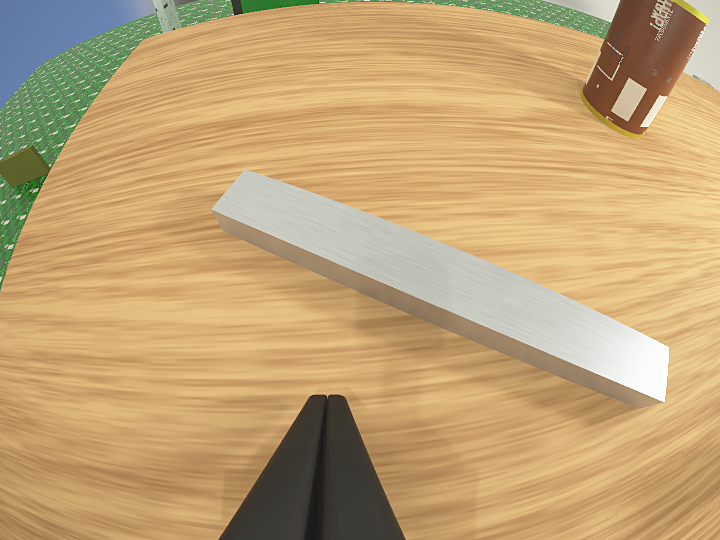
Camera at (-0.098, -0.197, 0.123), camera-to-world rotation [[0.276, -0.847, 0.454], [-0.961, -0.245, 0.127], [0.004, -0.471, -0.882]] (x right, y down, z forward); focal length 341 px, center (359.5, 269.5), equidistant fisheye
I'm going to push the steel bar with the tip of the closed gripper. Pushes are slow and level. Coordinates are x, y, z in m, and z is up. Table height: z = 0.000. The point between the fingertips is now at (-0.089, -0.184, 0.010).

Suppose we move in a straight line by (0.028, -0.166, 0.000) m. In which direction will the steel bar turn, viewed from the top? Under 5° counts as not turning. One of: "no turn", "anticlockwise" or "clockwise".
no turn

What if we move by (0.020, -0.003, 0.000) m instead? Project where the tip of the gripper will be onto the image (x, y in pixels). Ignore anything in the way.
(352, 346)
